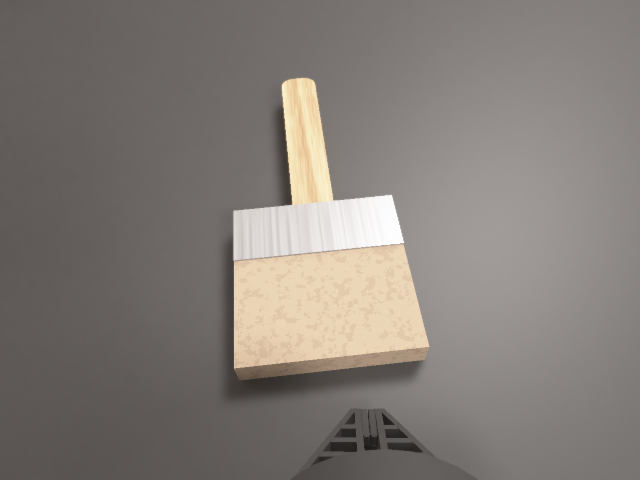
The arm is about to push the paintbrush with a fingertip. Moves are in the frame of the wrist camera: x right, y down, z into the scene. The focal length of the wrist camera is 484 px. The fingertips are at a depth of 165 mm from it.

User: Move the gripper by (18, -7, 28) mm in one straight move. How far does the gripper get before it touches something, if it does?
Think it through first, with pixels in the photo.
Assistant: Path of the gripper's tip: (367, 413) to (406, 370)
Height above the table: 6 mm to -13 mm
After 7 mm, a finger hits the table at (370, 407).
Answer: About 7 mm
